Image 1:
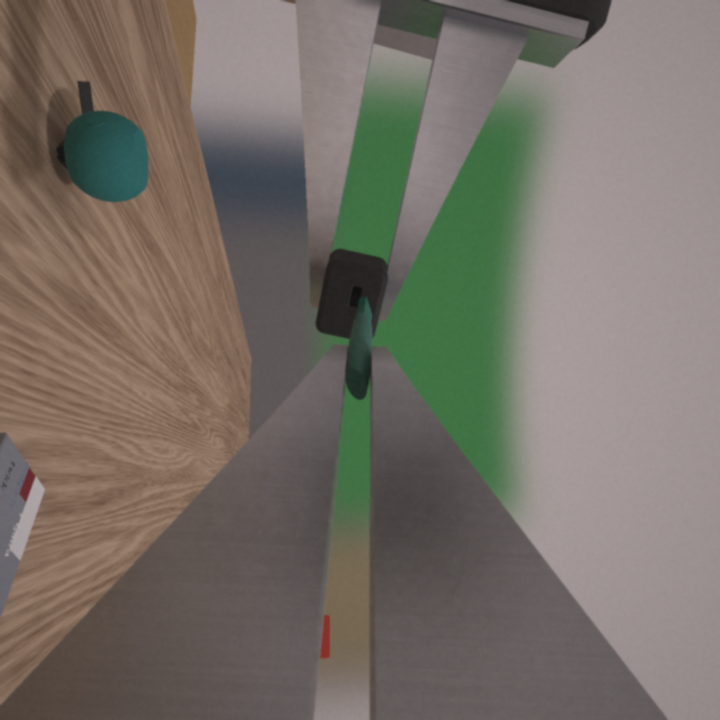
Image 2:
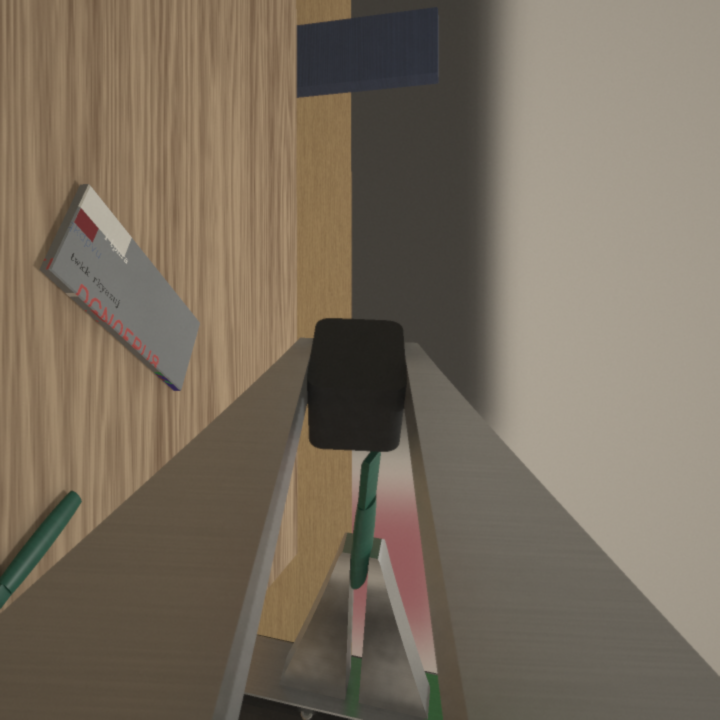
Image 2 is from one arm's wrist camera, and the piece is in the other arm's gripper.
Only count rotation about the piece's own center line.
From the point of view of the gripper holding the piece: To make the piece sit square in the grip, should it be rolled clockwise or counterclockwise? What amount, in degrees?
Clockwise, 20°

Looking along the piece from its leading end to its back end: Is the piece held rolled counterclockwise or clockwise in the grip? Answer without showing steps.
Clockwise
